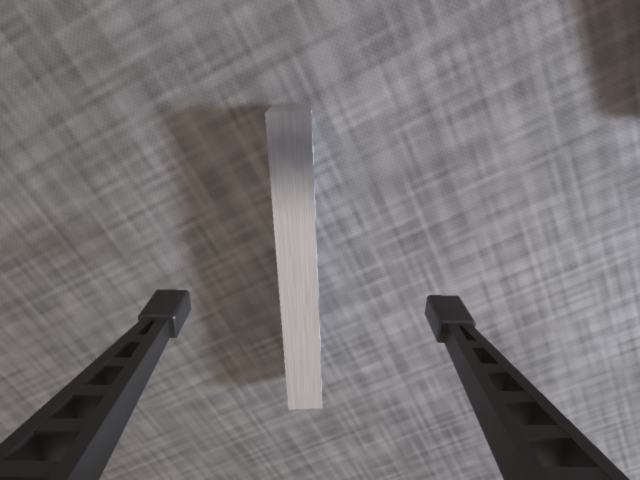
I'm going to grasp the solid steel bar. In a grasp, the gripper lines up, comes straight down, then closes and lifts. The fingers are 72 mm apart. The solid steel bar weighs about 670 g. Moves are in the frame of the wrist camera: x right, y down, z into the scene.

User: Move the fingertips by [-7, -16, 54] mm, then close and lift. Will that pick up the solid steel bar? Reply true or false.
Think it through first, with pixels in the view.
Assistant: Open fingertips: [212, 246] and [377, 250]
Their height above the table: 35 mm
Way in: clear.
Between the pads: nothing. They close 3 mm short of it.
Answer: false

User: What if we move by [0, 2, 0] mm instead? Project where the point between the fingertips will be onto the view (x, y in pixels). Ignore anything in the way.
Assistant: [308, 309]

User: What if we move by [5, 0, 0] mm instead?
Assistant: [323, 302]

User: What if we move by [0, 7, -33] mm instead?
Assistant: [304, 357]

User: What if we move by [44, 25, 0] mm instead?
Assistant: [452, 385]

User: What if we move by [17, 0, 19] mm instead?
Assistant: [358, 295]

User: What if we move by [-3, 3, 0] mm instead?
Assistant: [300, 313]

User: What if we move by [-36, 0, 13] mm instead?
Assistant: [202, 296]

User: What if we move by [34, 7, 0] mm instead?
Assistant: [418, 325]
